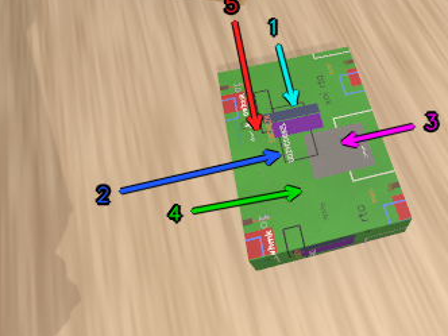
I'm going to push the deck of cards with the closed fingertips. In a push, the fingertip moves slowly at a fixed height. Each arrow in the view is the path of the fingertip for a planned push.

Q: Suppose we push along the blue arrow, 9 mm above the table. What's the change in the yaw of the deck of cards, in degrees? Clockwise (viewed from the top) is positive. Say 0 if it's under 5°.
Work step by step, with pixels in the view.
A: The push goes from [121, 191] to [277, 155].
In the view, it goes mostly right.
The center of mass is at [306, 148].
The push's line passes through the center of mass.
Pushing right, through the center of mass, slides it with almost no turn.
Answer: 0
